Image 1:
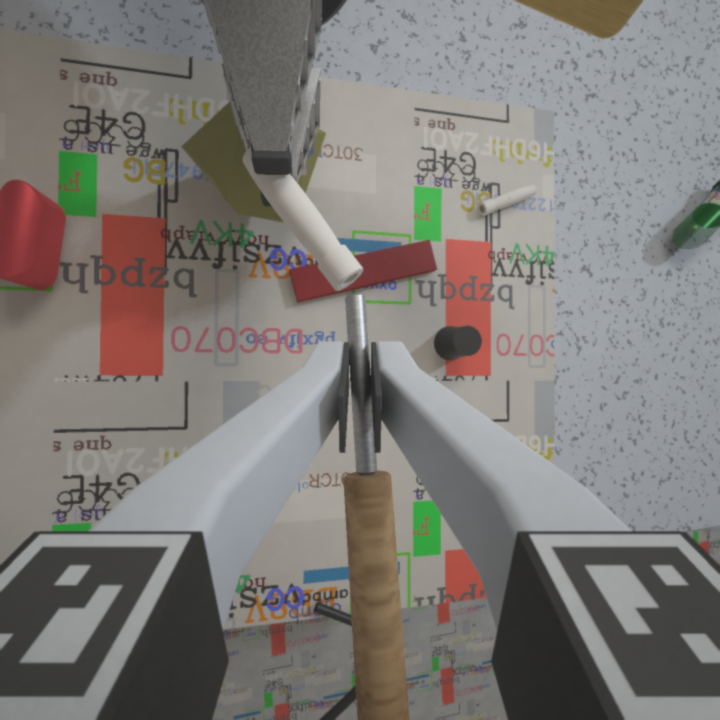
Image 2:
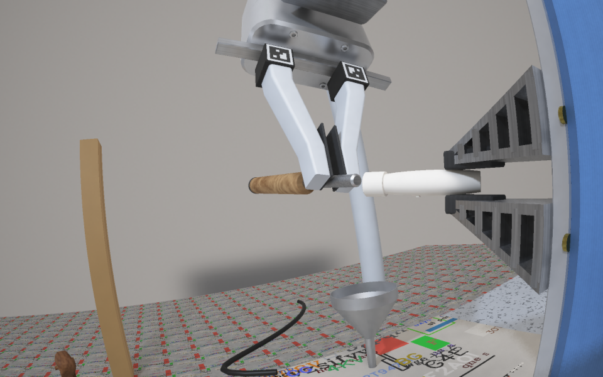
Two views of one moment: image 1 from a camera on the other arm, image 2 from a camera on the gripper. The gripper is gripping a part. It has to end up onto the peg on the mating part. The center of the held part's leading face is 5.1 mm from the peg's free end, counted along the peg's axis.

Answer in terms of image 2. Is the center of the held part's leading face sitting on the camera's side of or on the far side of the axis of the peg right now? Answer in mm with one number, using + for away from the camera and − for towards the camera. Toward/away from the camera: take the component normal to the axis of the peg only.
1
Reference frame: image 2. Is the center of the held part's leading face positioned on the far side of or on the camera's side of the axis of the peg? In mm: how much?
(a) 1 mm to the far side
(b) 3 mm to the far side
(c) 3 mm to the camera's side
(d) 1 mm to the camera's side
a
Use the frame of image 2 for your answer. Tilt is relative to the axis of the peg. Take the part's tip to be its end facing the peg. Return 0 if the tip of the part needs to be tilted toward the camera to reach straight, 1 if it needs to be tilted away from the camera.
1
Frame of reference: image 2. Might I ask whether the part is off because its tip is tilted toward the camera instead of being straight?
Yes
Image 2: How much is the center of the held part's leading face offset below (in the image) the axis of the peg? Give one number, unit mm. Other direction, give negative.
2
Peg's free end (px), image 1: [354, 295]
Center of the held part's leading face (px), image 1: [349, 280]
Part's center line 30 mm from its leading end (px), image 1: [288, 199]
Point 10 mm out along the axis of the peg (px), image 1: [352, 261]
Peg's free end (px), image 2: [357, 180]
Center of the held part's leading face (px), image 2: [366, 184]
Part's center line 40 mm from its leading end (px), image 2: [463, 182]
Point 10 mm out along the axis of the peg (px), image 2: [371, 179]
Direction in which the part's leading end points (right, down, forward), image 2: [-0.86, 0.02, 0.52]
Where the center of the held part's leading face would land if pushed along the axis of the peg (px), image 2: [359, 184]
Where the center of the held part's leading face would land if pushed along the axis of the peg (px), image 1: [350, 297]
